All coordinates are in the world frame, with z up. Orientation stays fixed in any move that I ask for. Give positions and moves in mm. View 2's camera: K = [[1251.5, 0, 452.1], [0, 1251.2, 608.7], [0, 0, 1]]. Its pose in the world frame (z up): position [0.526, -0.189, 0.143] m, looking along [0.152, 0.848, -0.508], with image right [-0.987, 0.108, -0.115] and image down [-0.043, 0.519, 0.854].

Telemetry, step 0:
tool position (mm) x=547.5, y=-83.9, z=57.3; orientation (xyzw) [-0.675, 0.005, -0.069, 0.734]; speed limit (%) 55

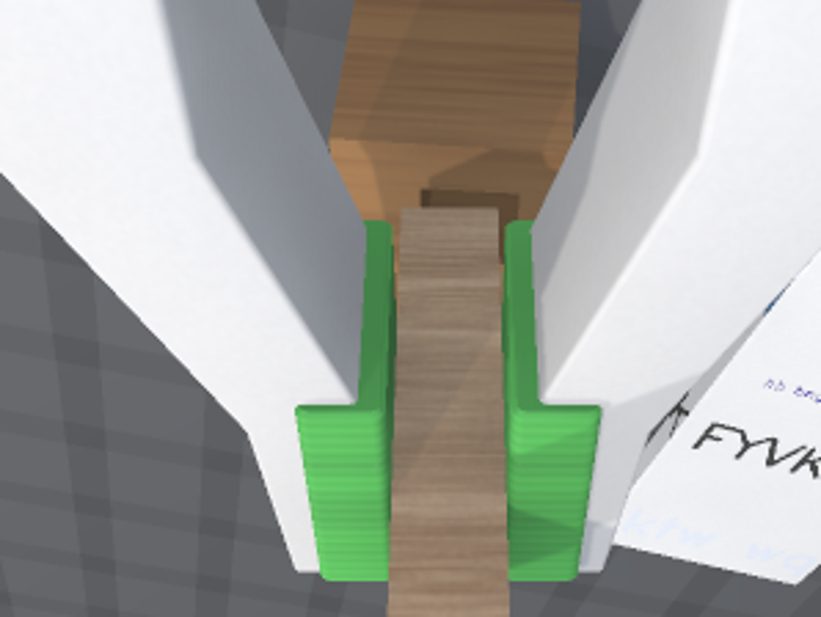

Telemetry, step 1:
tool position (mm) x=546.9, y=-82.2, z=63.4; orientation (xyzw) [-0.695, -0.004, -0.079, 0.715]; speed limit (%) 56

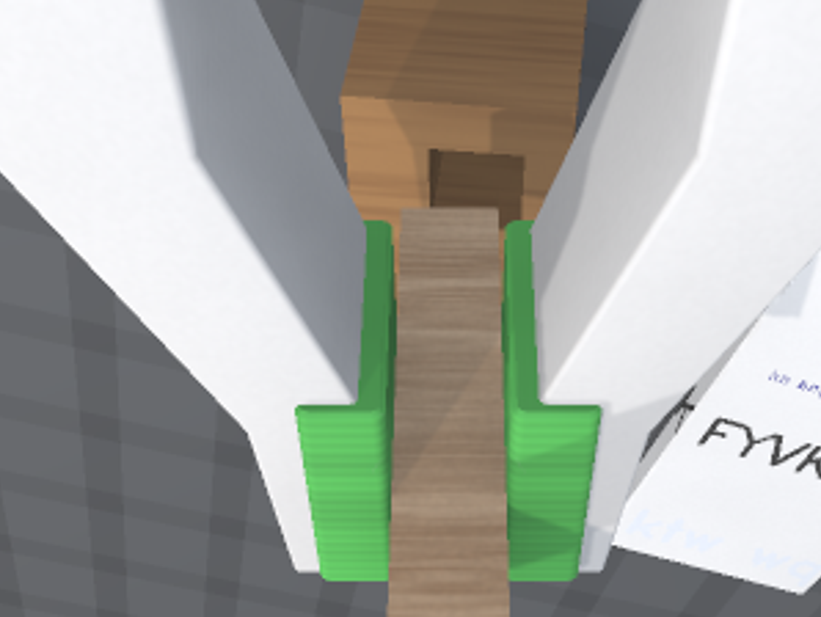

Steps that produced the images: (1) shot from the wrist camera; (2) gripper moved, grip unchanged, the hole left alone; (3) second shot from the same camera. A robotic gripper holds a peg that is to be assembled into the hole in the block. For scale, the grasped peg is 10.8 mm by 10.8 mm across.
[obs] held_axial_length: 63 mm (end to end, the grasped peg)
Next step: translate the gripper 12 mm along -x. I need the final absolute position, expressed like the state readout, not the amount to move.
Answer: x=534.9, y=-82.2, z=63.4

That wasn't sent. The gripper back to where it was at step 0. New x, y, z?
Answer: x=547.5, y=-83.9, z=57.3

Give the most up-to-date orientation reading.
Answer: [-0.695, -0.004, -0.079, 0.715]
